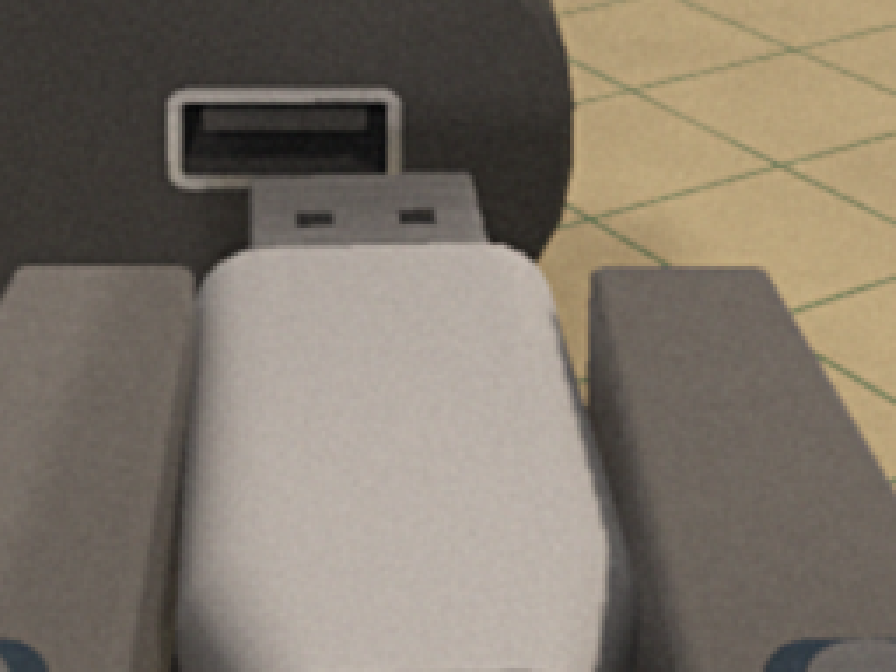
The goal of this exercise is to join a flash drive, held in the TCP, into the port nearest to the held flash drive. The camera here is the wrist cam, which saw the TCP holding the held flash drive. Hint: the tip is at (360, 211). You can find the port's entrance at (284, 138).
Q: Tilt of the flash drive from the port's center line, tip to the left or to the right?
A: left
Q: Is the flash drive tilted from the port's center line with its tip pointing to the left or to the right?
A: left
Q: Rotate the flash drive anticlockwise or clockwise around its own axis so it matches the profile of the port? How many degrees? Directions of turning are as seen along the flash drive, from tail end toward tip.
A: 0°
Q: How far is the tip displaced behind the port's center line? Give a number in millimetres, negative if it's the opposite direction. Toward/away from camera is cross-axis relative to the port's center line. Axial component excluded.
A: 0
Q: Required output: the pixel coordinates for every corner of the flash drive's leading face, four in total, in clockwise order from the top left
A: (249, 175), (470, 170), (469, 247), (250, 252)
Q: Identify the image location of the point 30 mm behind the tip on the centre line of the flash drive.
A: (398, 522)
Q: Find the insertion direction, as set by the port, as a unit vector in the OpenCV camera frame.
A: [-0.01, -0.24, 0.97]
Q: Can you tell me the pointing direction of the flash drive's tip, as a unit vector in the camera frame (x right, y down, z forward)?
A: [-0.05, -0.24, 0.97]
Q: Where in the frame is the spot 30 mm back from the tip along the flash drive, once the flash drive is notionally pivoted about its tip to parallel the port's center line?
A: (368, 524)
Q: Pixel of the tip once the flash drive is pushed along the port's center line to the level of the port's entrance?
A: (358, 136)
